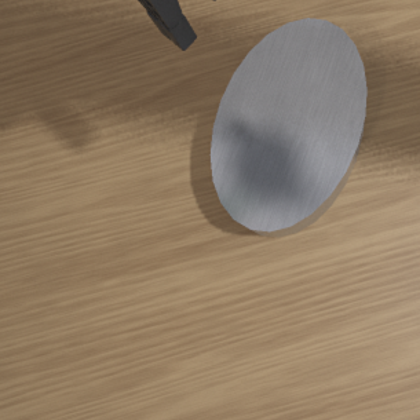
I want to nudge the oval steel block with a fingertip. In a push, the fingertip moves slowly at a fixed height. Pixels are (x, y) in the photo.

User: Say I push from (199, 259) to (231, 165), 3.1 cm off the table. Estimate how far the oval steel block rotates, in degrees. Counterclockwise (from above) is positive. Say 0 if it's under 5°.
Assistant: -7
